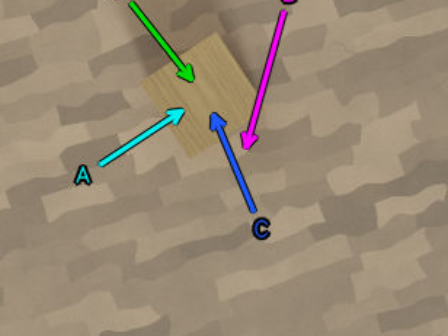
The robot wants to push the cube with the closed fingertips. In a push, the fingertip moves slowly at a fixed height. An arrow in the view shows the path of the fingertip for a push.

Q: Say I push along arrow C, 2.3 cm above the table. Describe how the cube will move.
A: It slides along with almost no turn.
